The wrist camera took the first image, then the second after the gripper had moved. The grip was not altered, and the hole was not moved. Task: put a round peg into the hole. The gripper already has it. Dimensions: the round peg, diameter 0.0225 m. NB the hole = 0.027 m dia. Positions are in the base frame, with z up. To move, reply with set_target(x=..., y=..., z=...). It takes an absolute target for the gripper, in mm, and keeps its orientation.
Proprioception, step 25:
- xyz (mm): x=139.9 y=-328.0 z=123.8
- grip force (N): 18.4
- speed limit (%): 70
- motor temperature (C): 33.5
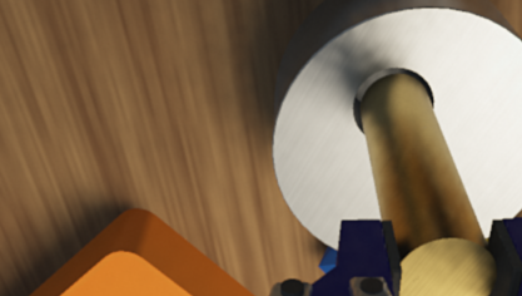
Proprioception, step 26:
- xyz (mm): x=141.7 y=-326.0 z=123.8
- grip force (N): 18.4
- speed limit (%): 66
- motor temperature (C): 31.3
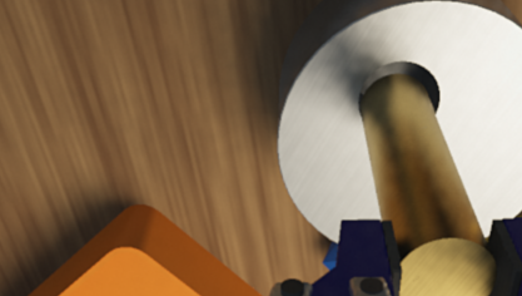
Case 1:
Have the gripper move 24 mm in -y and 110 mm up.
set_target(x=141.7, y=-350.0, z=233.8)

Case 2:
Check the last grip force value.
18.4 N
